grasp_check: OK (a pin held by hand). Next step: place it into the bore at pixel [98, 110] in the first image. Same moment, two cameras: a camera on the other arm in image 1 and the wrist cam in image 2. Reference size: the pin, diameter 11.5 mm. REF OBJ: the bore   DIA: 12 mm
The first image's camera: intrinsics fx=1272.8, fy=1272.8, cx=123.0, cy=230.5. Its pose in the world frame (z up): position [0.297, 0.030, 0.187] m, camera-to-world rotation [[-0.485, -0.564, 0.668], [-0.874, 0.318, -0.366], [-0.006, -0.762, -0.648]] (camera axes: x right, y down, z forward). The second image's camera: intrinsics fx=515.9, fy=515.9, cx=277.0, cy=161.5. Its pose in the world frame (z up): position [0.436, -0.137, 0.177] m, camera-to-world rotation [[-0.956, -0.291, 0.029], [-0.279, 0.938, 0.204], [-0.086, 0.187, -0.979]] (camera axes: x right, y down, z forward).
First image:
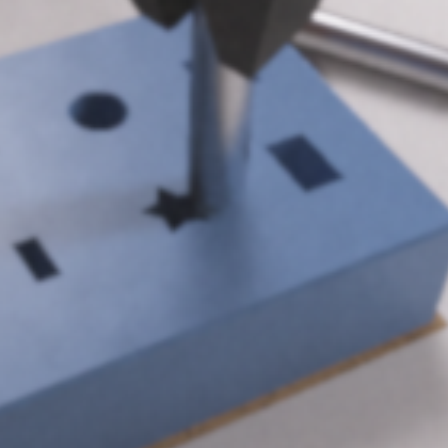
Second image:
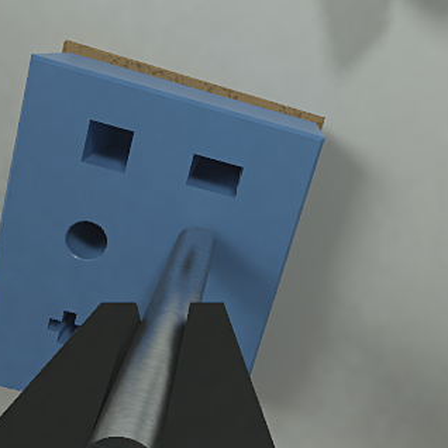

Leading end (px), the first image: (216, 185)
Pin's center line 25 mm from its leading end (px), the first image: (221, 86)
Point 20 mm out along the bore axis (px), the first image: (102, 32)
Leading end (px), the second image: (196, 244)
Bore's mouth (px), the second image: (86, 241)
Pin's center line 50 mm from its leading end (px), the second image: (158, 354)
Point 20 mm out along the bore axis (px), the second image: (60, 269)
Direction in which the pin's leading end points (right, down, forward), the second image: [0.00, -0.29, 0.96]
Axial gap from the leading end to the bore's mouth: 2.4 mm
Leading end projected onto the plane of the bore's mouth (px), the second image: (197, 241)
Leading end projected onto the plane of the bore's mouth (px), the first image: (215, 194)
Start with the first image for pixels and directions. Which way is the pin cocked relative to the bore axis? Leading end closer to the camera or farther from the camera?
Farther
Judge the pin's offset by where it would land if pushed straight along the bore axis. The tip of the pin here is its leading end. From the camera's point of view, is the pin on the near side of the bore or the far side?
The near side.
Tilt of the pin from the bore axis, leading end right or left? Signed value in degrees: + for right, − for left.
4
